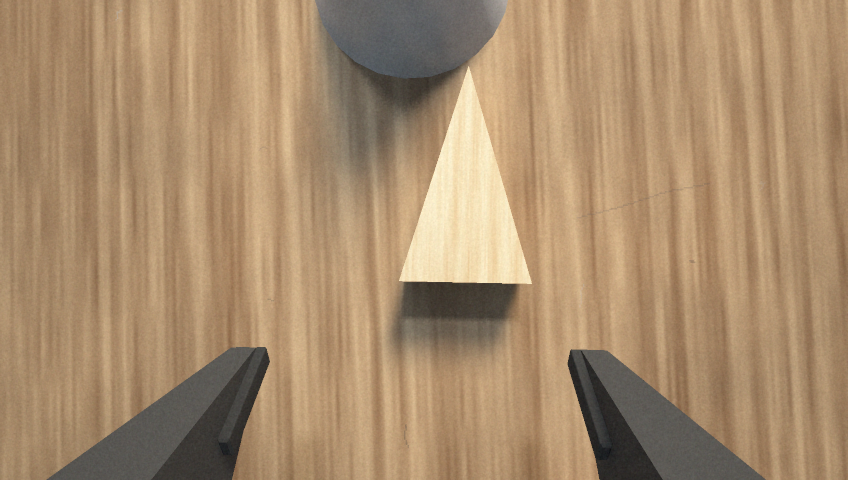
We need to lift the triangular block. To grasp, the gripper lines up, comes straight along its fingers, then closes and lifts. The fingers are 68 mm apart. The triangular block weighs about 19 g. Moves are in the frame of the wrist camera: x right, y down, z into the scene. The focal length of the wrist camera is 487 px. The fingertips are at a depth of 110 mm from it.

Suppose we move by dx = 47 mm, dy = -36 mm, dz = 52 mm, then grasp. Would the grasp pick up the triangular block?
No.

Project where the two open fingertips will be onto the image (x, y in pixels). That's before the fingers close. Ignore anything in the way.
(459, 210) and (665, 210)

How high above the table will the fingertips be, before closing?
11 mm

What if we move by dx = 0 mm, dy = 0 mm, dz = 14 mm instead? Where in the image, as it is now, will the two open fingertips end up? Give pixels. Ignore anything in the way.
(286, 340) and (552, 342)

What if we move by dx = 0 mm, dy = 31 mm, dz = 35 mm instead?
(305, 429) and (533, 431)
